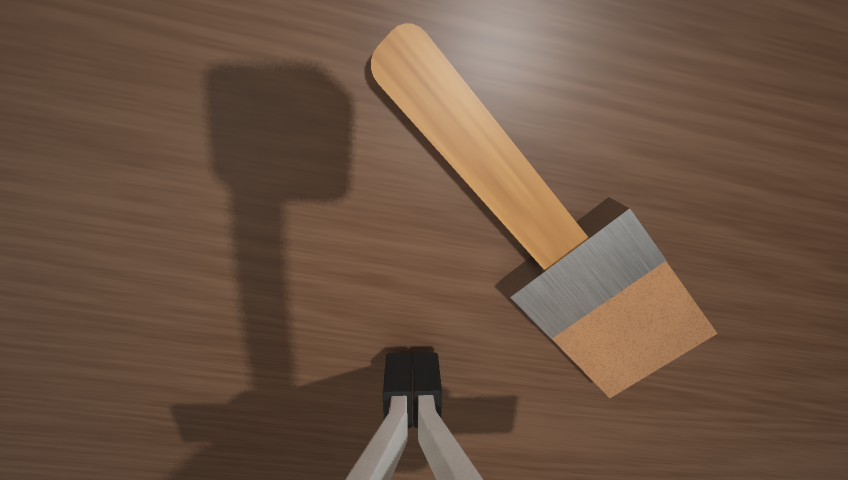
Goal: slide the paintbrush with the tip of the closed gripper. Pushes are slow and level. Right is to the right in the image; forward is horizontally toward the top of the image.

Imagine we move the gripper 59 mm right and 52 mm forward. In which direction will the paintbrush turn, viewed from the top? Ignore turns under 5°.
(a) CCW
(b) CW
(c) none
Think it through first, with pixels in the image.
The push goes from (412, 369) to (570, 255).
In the image, it goes mostly right.
The center of mass is at (569, 259).
The push's line passes through the center of mass.
Pushing right, through the center of mass, slides it with almost no turn.
Answer: c

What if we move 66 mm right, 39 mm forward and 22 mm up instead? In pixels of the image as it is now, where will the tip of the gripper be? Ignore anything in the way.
(615, 321)

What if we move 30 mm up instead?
(412, 433)
